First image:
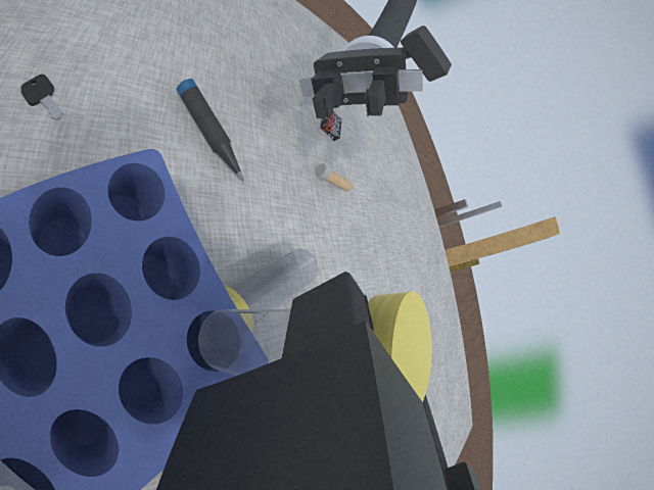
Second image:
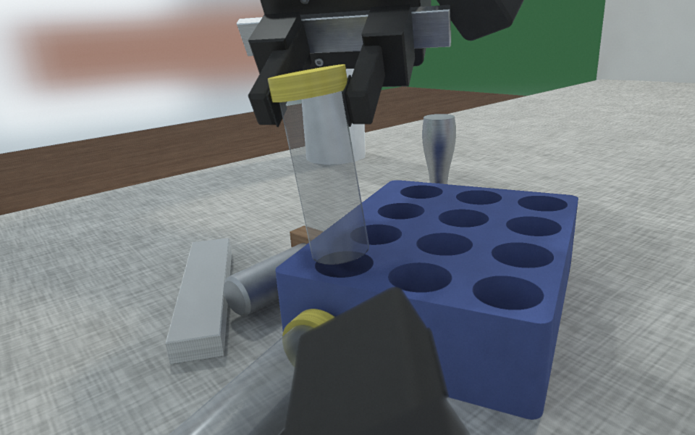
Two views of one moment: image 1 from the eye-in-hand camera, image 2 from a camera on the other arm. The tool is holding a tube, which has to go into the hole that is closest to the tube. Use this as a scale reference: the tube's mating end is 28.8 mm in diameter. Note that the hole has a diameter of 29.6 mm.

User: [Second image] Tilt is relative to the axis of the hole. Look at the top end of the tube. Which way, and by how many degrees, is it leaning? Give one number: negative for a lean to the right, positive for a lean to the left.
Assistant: +6°

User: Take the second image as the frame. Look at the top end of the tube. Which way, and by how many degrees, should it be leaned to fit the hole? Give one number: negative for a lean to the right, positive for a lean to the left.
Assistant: -6°

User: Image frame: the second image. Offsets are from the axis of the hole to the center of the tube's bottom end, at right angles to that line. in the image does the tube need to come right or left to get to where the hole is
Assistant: right

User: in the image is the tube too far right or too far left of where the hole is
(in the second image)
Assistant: too far left

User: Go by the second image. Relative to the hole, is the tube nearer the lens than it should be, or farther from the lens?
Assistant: Nearer

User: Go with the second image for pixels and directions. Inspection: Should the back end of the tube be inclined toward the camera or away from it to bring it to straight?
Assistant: The back end should be inclined 2° toward the camera.

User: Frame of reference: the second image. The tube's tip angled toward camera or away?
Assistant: toward

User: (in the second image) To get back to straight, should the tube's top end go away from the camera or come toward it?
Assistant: Toward
